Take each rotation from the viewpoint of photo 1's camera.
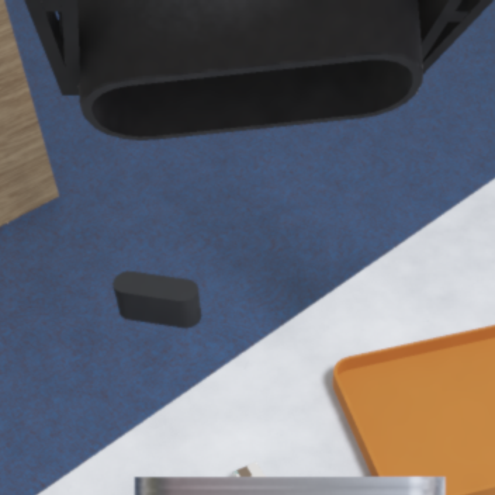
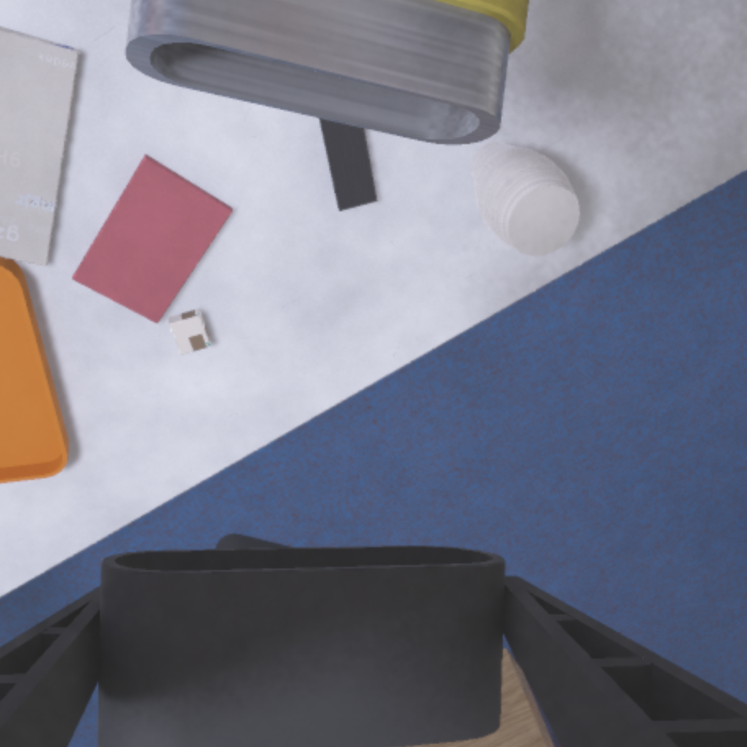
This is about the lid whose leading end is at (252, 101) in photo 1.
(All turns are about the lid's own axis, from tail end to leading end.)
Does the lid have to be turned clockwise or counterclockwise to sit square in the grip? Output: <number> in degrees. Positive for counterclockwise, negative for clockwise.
-17
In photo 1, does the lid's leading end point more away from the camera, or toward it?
Toward
